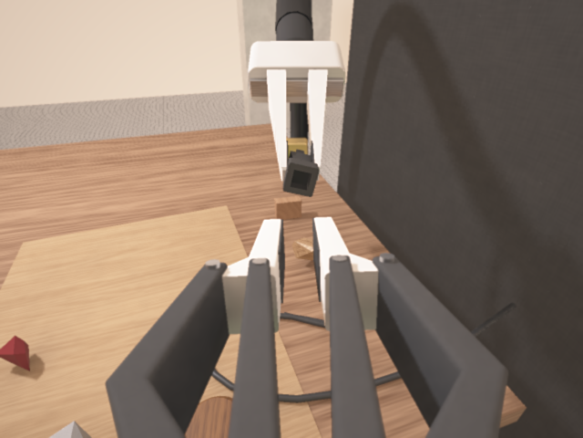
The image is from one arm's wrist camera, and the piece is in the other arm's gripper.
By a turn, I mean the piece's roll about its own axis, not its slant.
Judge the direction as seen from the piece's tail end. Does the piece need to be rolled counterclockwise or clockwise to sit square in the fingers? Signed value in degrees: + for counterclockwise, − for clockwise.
-13
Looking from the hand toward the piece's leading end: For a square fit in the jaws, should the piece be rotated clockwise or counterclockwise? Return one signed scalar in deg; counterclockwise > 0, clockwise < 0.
-13
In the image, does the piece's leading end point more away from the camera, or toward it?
Toward
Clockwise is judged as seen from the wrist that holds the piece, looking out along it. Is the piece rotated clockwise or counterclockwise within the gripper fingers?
Counterclockwise
